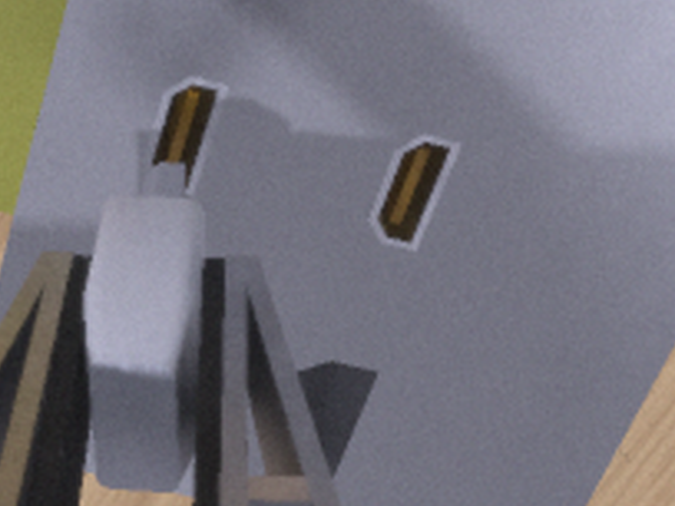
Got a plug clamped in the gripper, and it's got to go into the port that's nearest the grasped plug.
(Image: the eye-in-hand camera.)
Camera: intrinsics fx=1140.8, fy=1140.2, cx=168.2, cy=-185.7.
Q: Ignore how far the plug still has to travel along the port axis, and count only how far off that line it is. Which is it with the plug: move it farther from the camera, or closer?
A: Move it closer to the camera, 1.8 mm.
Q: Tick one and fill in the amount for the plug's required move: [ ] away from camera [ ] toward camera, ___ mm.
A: Toward camera, 1.8 mm
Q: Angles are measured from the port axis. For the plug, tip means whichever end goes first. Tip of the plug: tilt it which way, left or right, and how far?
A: 2° to the left
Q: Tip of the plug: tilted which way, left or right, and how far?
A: 2° to the right
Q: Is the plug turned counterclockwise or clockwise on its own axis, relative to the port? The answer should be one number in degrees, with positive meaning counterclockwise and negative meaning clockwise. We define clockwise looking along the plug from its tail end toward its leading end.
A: 16
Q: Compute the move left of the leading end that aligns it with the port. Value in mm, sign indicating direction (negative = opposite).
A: -1.0
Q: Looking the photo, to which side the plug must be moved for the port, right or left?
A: Right
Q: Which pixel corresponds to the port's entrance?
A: [182, 134]
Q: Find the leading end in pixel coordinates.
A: [166, 213]
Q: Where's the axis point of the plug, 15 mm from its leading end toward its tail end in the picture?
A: [150, 319]
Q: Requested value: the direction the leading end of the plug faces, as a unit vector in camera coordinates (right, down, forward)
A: [0.10, -0.36, 0.93]
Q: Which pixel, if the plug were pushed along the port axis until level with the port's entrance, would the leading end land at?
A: [172, 146]
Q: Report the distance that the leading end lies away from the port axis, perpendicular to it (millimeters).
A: 2.1
